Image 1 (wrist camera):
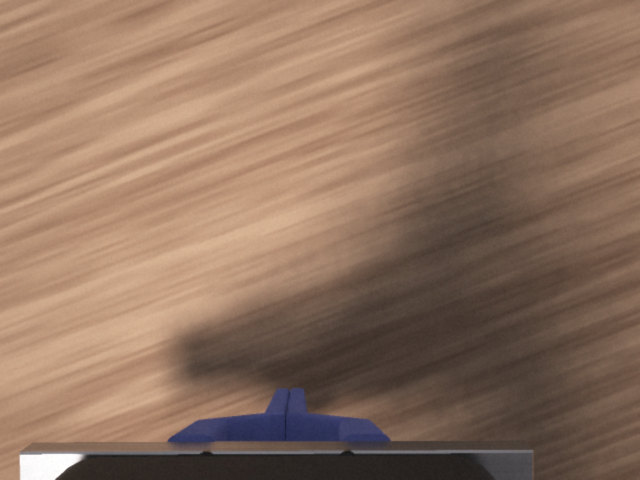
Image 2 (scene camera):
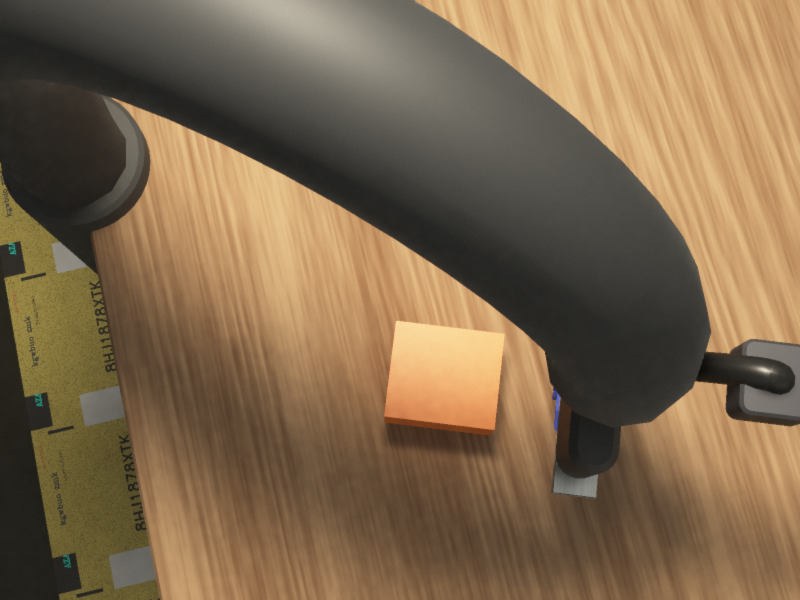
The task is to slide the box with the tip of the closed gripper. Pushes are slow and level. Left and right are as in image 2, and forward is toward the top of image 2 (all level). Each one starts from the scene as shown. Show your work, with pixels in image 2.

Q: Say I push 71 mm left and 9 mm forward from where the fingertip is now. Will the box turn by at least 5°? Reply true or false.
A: Center of mass: [443, 378]
Path: [570, 393] to [451, 379]
The line of the push goes through the center of mass.
That leaves almost no lever to turn it.
Answer: false

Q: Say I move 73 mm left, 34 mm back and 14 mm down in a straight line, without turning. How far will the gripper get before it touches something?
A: Path of the gripper's tip: [570, 393] to [447, 452]
Height above the table: 21 mm to 7 mm
After 40 mm, a finger hits the box at [496, 405].
Answer: About 40 mm

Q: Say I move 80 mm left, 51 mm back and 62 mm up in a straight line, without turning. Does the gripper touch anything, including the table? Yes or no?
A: Path of the gripper's tip: [570, 393] to [440, 474]
Height above the table: 21 mm to 83 mm
Nothing is in the way.
Answer: No

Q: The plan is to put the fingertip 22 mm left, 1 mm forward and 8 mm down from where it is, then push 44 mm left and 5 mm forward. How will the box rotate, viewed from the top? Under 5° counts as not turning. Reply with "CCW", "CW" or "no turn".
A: Center of mass: [443, 378]
Path: [531, 393] to [459, 384]
Looking along the push, its line passes 2 mm left of the center of mass.
That leaves almost no lever to turn it.
Answer: no turn

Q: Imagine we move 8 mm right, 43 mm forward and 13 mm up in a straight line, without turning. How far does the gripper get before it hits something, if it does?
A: Path of the gripper's tip: [570, 393] to [585, 319]
Height above the table: 21 mm to 34 mm
Nothing is in the way.
Answer: All the way

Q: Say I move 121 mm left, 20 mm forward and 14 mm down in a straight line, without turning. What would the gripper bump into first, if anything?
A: Path of the gripper's tip: [570, 393] to [368, 364]
Height above the table: 21 mm to 7 mm
After 34 mm, a finger hits the box at [499, 373].
Answer: The box

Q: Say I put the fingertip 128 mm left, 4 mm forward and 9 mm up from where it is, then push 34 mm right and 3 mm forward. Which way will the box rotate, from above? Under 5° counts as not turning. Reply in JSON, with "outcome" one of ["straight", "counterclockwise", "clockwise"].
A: Center of mass: [443, 378]
Path: [355, 384] to [412, 379]
The line of the push goes through the center of mass.
That leaves almost no lever to turn it.
Answer: {"outcome": "straight"}

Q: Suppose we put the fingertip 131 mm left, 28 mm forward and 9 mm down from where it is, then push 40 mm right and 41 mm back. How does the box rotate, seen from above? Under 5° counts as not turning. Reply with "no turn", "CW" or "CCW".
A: Center of mass: [443, 378]
Path: [350, 349] to [416, 416]
Looking along the push, its line passes 27 mm right of the center of mass.
Pushing on the right turns it counterclockwise.
Answer: CCW
